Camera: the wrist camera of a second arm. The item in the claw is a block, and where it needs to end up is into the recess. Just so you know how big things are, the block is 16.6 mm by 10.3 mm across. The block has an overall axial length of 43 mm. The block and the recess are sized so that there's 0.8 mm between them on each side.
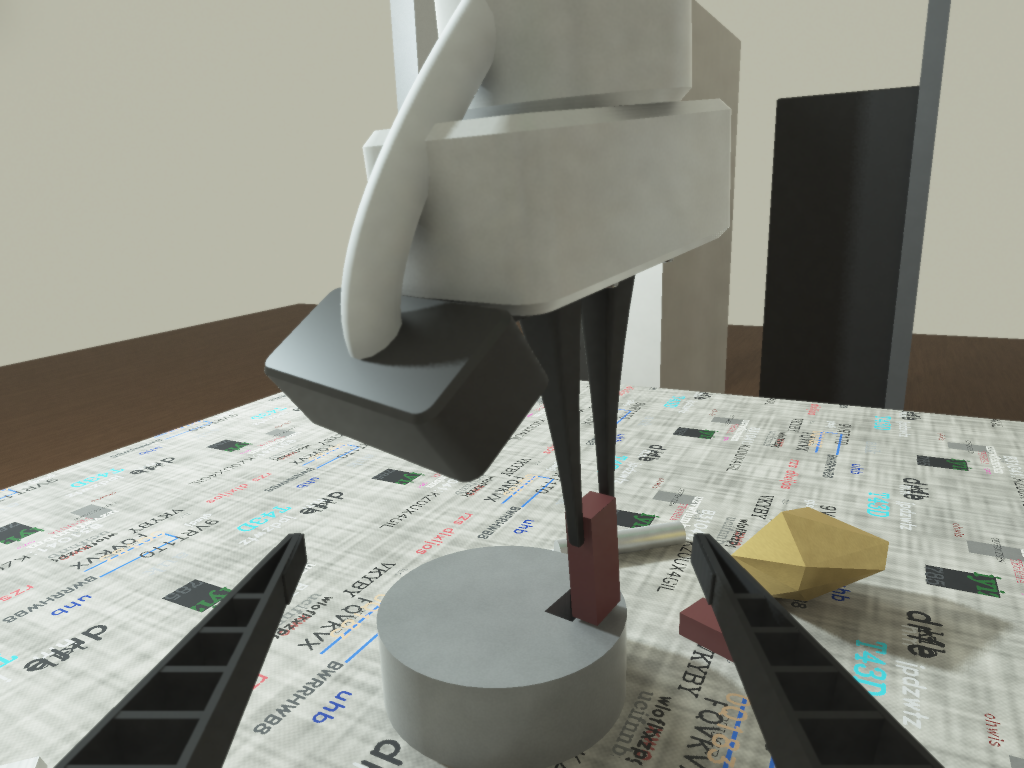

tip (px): (596, 608)
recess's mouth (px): (571, 604)
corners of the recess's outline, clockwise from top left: (544, 611), (569, 589), (597, 598), (572, 621)
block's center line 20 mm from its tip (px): (593, 561)
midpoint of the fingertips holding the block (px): (592, 530)
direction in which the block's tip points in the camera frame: [0.10, 0.94, 0.34]
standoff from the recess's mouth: 2.1 mm
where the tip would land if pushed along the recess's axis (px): (596, 613)
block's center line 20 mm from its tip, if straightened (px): (596, 558)
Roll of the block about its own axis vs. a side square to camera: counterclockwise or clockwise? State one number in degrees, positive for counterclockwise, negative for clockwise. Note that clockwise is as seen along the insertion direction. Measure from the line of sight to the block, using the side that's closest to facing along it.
-32.6
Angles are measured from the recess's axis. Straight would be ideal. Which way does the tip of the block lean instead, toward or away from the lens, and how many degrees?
Away from the lens, 4.9°
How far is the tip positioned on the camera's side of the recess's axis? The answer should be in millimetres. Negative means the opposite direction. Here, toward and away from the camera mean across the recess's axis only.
5.3
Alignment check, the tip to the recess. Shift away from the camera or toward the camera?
away
